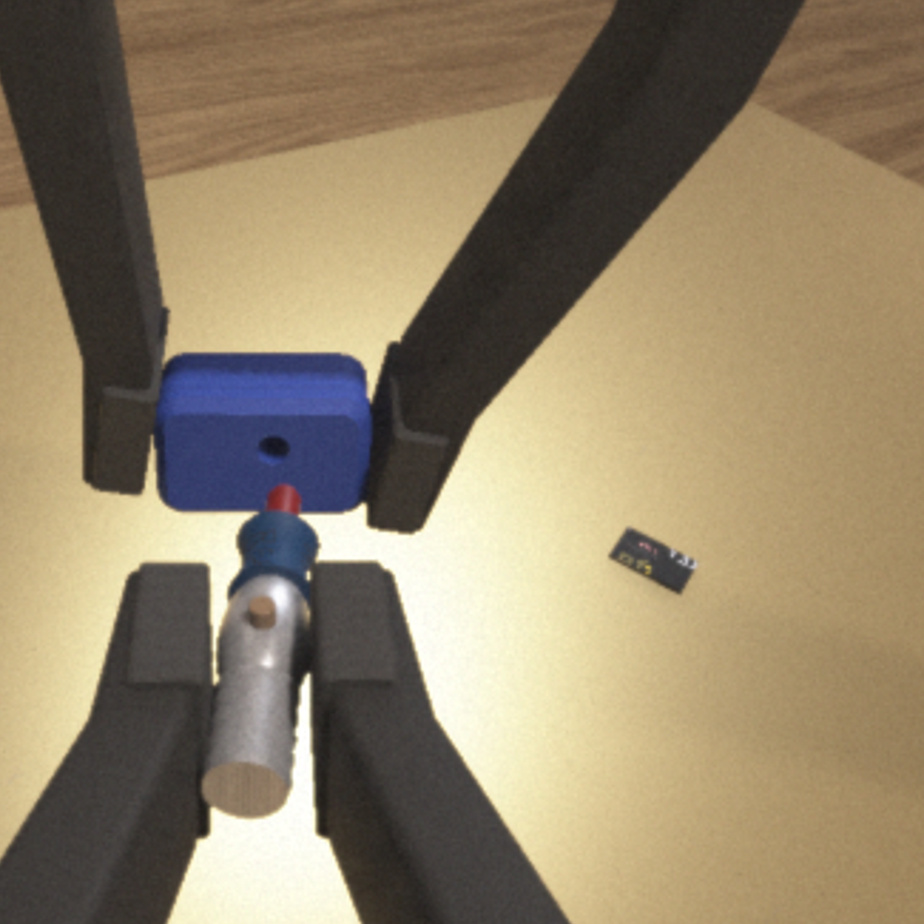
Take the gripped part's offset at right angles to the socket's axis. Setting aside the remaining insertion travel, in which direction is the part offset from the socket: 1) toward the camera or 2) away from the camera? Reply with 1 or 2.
1

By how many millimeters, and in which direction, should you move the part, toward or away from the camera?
9 mm away from the camera

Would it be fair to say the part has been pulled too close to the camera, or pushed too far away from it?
pulled

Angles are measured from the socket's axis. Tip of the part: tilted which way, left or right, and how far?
4° to the right

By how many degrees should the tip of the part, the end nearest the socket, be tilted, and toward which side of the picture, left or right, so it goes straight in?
4° to the left

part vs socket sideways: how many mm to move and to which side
2 mm, left

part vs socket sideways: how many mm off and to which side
2 mm, right

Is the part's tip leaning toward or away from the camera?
It's leaning toward the camera.

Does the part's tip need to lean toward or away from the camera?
It needs to lean away from the camera.

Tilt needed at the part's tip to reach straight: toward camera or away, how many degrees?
Away, 4°
